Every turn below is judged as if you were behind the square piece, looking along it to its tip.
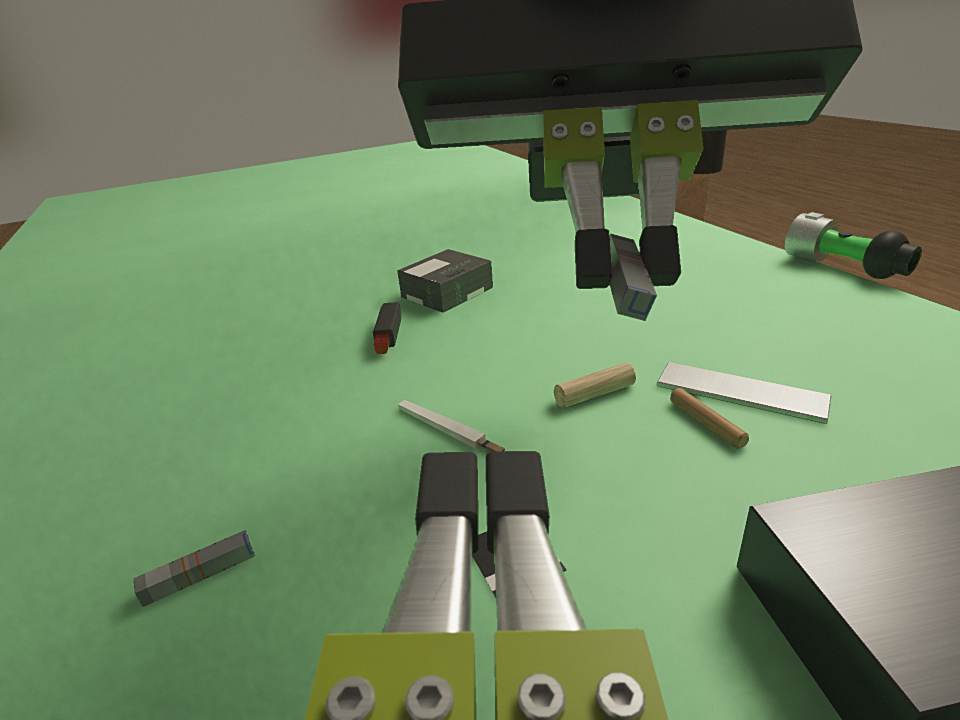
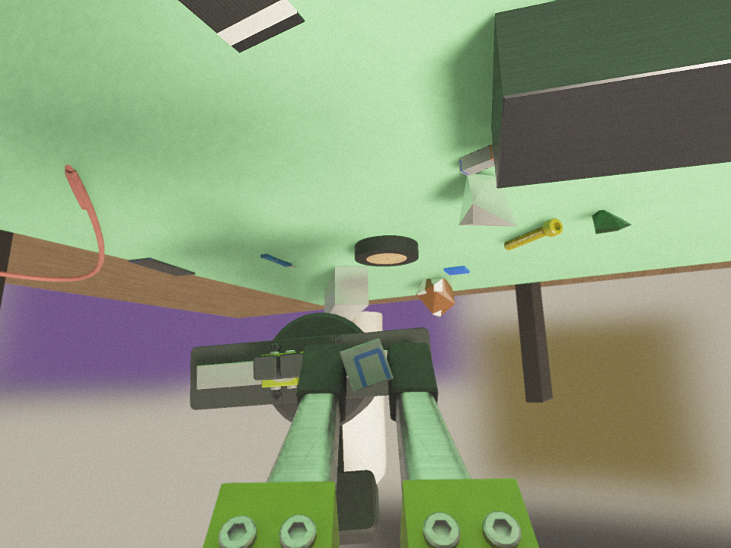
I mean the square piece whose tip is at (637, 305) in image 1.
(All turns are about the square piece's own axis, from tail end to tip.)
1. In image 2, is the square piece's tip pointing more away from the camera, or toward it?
Away
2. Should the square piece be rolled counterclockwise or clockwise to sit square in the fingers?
Clockwise
